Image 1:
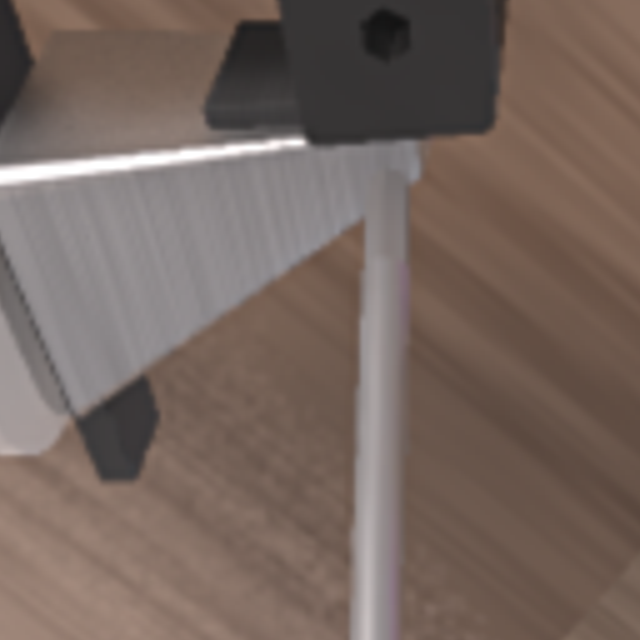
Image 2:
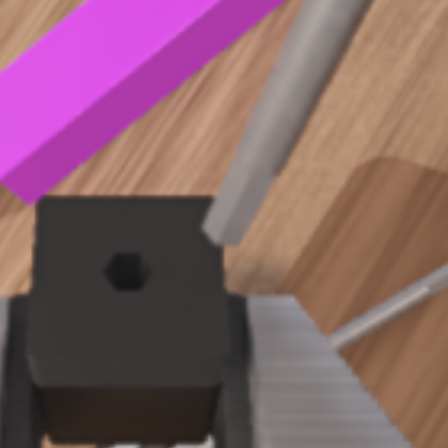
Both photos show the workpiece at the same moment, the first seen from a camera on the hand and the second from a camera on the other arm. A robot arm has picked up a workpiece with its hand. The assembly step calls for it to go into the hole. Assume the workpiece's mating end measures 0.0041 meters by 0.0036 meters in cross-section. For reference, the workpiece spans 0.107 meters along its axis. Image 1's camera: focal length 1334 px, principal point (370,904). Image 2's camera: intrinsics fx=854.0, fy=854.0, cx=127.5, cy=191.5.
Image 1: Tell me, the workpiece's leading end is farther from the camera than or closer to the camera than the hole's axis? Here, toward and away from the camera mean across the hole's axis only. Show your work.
Image 1: leading end at (389,183), hole at (386,35)
Image 2: leading end at (224,230), hole at (128,271)
Let g be the gap along the axis, d the offset away from image 1's camera, and s the offset to the right in image 1
s ≈ 2.4 mm
In image 1 it looks 10.8 mm out along the axis: 0.49 g + 0.87 d - 0.02 s = 10.8
In image 2 it looks 3.6 mm out along the axis: 0.5 g - 0.26 d + 0.83 s = 3.6
Solving: g = 7.5 mm, d = 8.2 mm
=> farther
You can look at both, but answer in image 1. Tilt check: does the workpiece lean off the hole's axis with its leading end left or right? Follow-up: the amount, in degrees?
left, 6 degrees
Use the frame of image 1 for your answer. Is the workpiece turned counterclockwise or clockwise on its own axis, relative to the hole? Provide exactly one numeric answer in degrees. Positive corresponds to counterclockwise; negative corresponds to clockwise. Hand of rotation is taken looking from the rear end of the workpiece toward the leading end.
4
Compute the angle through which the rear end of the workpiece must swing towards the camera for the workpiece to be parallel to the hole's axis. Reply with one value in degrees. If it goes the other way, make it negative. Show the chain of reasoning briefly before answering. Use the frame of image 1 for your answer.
Leading end at (389,183)
30 mm back along its center line: (380,471)
If it were straight, that would be at (351,420)
The difference has a component of 49.3 px farther from the camera
At about 9.53 px/mm, that's 49.3 / 9.53 = 5.2 mm
Its rear end leans asin(5.2 / 30) = 10° that way, so its leading end points closer to the camera
=> 10
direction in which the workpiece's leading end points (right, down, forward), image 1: [0.03, -0.95, 0.30]
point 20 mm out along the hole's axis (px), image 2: (128,141)
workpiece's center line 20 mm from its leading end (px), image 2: (304,69)
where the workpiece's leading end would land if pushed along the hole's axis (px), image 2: (216,272)
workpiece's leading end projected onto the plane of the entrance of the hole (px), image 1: (397,132)
